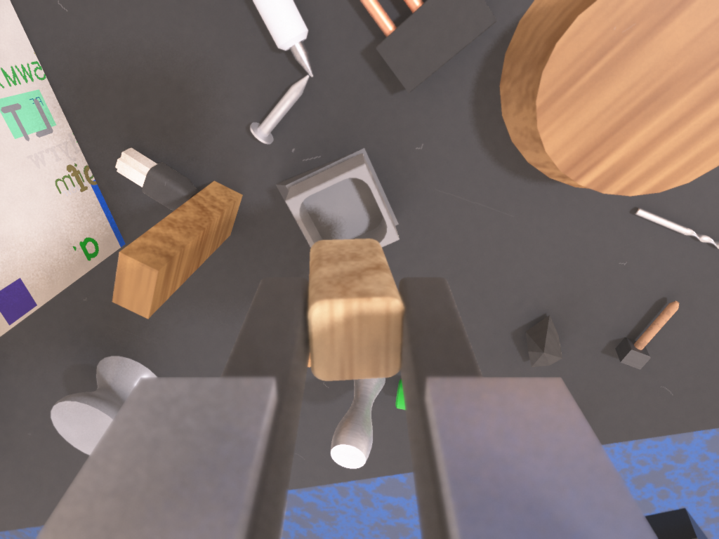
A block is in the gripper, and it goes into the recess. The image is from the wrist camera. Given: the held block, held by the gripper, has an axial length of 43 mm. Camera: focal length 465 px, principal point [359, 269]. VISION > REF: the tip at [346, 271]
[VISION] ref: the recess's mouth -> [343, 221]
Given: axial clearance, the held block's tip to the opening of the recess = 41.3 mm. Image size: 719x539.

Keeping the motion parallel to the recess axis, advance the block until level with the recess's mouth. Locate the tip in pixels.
[345, 229]

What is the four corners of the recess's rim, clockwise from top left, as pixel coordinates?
[292, 203], [362, 170], [393, 237], [326, 266]

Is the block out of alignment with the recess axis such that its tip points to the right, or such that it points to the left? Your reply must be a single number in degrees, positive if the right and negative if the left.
-3

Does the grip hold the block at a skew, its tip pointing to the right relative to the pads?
no

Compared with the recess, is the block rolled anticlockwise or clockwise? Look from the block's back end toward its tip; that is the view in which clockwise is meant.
clockwise

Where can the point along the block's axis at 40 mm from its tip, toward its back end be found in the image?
[356, 334]

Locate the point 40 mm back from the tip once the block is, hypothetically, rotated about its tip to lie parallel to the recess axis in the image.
[348, 338]

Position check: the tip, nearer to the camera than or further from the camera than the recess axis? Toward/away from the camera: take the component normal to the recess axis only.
further

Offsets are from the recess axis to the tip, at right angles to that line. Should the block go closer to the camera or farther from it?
Closer

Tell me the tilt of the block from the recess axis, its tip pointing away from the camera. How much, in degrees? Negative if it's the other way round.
1
